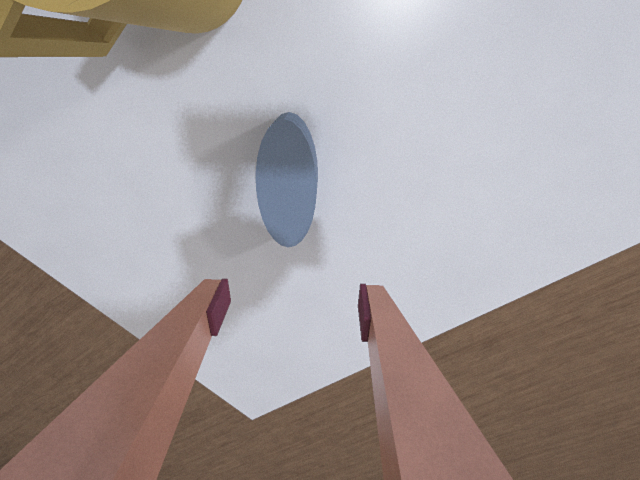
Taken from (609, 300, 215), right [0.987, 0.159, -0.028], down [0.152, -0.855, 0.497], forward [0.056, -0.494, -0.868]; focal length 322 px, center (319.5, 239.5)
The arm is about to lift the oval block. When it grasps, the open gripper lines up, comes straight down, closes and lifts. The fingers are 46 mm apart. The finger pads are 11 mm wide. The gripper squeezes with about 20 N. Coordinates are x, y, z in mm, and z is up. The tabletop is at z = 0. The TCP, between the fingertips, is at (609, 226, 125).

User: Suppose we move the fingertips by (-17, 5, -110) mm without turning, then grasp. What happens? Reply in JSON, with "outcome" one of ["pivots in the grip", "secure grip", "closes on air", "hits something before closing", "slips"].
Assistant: {"outcome": "secure grip"}

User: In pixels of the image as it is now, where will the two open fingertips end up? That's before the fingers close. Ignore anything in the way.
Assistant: (250, 172) and (321, 174)

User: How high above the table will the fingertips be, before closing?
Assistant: 14 mm

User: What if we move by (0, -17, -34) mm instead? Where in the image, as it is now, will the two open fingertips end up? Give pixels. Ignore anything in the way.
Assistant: (248, 273) and (345, 276)
